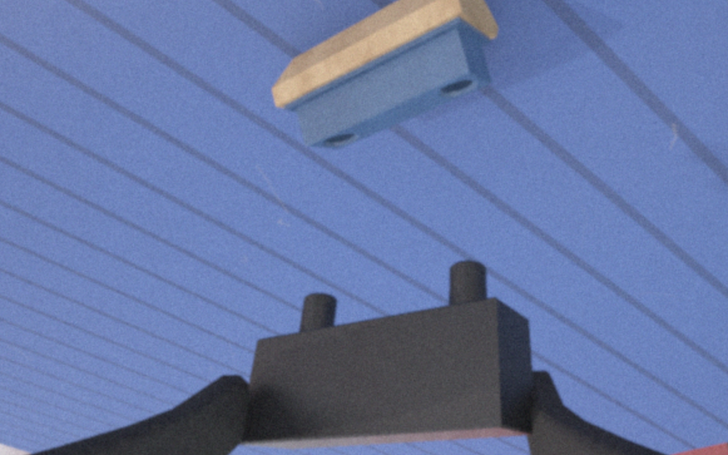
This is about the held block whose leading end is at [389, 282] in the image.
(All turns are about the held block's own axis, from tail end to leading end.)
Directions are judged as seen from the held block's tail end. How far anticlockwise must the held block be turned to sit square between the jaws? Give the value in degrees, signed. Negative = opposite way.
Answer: -27
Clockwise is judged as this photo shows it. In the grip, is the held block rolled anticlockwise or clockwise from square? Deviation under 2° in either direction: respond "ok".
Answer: Anticlockwise
